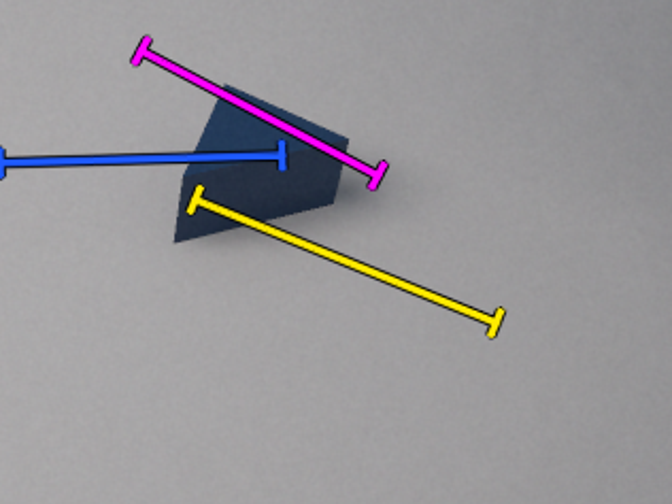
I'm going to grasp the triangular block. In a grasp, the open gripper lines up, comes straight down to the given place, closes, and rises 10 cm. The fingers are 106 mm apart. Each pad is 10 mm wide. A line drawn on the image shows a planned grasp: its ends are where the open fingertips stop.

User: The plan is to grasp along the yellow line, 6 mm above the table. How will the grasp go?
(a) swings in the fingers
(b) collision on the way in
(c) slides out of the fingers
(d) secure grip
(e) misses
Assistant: b
